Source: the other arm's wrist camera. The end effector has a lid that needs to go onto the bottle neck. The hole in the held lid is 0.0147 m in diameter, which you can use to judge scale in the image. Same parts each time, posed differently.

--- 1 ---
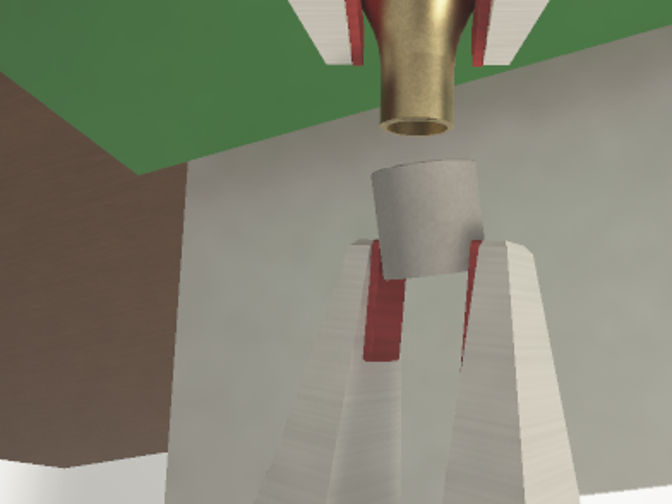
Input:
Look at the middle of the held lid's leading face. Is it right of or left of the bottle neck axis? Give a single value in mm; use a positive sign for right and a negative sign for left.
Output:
+1.1

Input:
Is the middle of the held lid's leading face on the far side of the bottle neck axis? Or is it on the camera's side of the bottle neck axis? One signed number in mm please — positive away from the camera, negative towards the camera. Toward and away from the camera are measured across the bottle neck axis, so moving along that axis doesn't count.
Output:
-8.3

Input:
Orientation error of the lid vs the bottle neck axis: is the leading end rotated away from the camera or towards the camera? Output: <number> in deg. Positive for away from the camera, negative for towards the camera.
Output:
-3.5

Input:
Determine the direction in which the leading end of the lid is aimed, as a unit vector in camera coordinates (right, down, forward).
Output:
[-0.12, -0.99, -0.03]

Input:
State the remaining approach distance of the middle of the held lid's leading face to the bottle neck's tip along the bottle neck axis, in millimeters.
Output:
9.1 mm

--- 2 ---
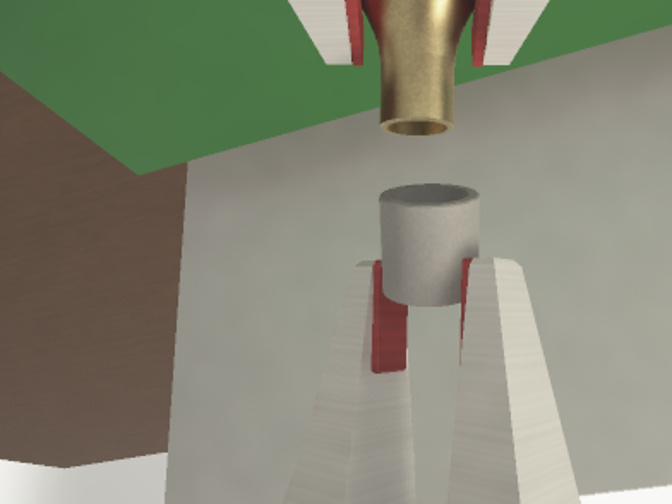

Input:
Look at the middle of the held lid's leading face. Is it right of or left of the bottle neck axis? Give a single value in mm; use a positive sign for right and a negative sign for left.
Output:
+2.4

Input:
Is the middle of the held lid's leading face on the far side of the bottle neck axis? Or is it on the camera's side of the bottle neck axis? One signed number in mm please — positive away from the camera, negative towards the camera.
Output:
-3.1

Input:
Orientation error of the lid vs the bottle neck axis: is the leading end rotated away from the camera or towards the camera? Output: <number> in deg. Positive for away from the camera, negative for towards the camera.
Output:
-21.2

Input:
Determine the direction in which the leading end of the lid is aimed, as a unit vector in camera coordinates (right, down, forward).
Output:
[-0.02, -0.94, -0.34]

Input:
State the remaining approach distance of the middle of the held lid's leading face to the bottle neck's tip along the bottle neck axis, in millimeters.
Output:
13.0 mm

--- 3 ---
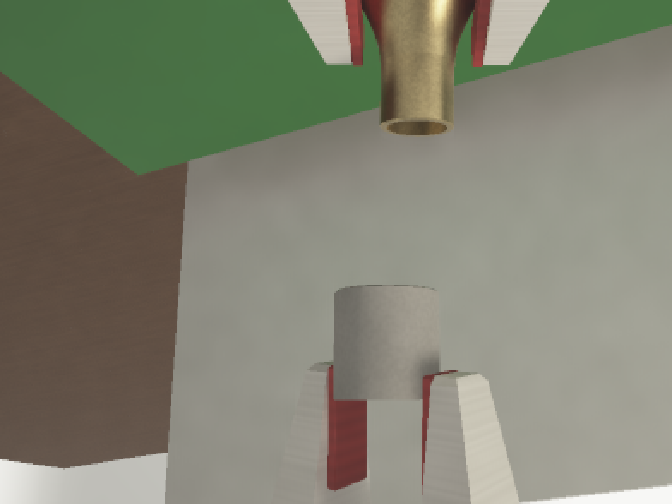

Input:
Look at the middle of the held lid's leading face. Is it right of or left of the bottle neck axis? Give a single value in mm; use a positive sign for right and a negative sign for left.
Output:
-5.3

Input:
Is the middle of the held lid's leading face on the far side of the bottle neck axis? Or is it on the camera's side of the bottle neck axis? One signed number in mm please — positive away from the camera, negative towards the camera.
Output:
-6.6

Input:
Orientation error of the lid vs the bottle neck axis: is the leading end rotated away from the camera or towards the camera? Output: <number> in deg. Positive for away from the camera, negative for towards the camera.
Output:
+8.8

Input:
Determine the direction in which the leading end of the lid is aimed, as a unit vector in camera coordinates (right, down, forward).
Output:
[-0.01, -0.98, 0.18]

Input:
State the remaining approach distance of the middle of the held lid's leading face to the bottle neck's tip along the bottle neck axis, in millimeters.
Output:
31.2 mm
